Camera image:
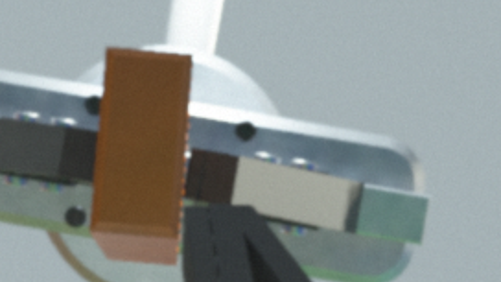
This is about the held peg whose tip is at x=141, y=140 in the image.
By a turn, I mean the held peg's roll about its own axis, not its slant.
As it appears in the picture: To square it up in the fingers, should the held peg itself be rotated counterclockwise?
no
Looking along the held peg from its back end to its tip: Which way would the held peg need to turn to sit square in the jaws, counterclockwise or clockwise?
counterclockwise
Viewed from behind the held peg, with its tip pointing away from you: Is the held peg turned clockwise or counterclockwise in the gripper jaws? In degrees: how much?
5° clockwise
